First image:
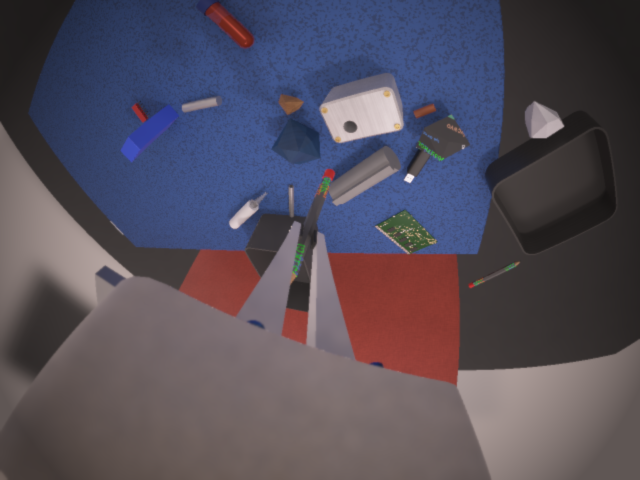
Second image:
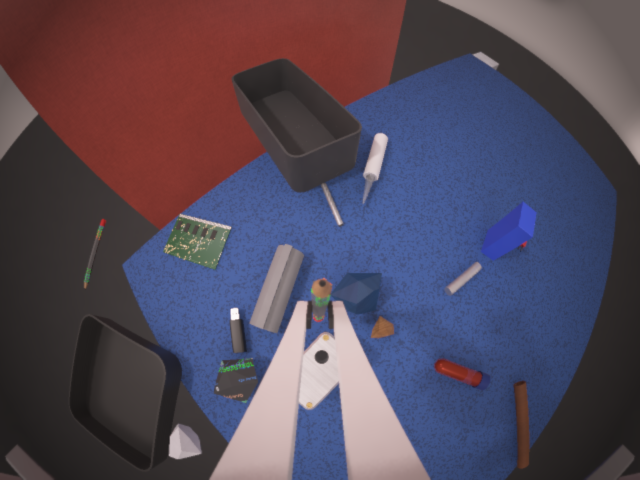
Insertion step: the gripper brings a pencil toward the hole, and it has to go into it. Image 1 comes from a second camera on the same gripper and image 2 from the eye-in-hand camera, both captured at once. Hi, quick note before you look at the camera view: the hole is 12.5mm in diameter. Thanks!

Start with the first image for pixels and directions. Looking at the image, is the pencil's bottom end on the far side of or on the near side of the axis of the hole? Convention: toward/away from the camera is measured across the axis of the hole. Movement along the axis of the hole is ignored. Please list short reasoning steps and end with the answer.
Leading end at [330, 172], hole at [350, 127]
Gap along the axis ≈ 28.1 mm
Pushed straight in, it lands at [336, 154]
Its miss has a component of 30.8 px to the far side
Scale that way ≈ 0.92 px/mm
Offset = 30.8 / 0.92 = 33.5 mm
Answer: Far side

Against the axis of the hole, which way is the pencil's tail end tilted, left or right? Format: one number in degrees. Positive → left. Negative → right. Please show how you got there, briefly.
Leading end at [330, 172]
50 mm back along its center line: [314, 212]
If it were straight, that would be at [315, 212]
The difference has a component of 1.5 px left
At about 1.36 px/mm, that's 1.5 / 1.36 = 1.1 mm
Its tail end leans asin(1.1 / 50) = 1° that way, so its leading end points right
Answer: +1

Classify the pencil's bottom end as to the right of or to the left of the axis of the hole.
Left

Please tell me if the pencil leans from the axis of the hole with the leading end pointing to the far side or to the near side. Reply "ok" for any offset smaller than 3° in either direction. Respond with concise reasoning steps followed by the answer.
Leading end at [330, 172]
50 mm back along its center line: [314, 212]
If it were straight, that would be at [315, 212]
The difference has a component of 0.7 px to the far side
At about 0.9 px/mm, that's 0.7 / 0.9 = 0.8 mm
Its tail end leans asin(0.8 / 50) = 1° that way, so its leading end points to the near side
Answer: ok
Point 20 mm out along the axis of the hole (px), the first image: [346, 137]
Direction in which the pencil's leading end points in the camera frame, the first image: [0.26, -0.78, 0.57]
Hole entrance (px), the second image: [321, 357]
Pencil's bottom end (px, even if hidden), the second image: [318, 316]
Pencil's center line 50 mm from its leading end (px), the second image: [319, 307]
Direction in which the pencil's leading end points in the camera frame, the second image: [-0.02, 0.39, 0.92]
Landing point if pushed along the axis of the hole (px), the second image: [318, 319]

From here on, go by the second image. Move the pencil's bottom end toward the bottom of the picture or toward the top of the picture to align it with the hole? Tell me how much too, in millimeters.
Down, 33.6 mm

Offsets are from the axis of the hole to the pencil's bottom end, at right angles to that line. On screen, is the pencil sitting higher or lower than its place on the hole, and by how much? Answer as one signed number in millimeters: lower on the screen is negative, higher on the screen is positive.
+33.6 mm
